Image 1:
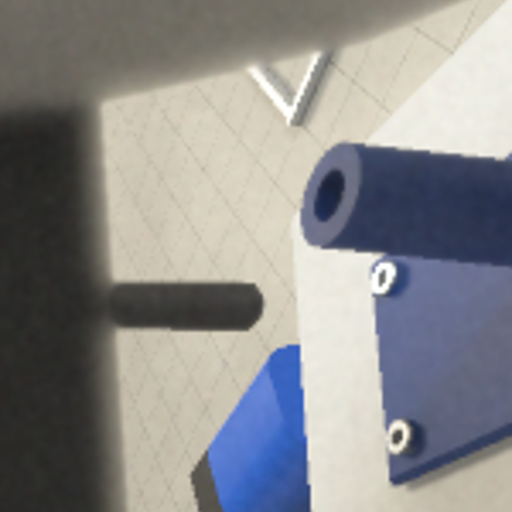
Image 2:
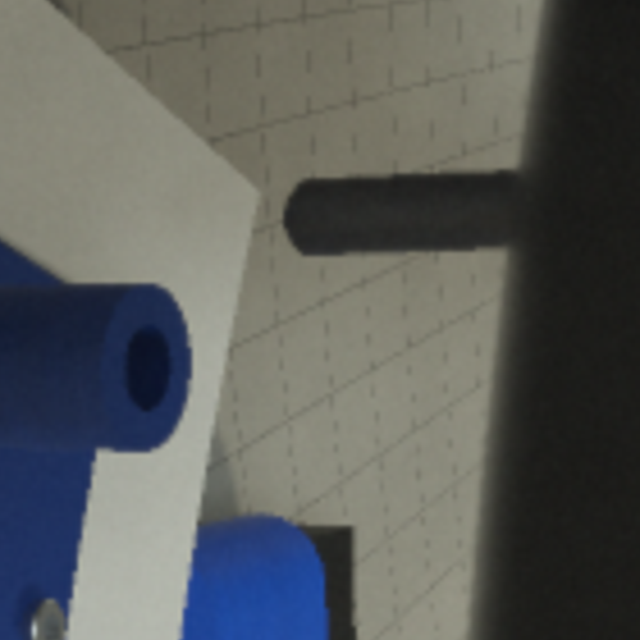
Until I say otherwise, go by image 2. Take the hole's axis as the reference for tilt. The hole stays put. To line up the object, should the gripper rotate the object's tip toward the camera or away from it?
Rotate the tip 4.7° away from the camera.
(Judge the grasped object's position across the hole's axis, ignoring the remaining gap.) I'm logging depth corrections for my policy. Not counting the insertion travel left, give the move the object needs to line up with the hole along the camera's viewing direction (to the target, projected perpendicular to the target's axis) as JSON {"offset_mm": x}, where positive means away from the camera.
{"offset_mm": -8}
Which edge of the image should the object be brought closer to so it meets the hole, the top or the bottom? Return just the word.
bottom
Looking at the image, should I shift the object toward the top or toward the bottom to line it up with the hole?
Shift it toward the bottom of the image.
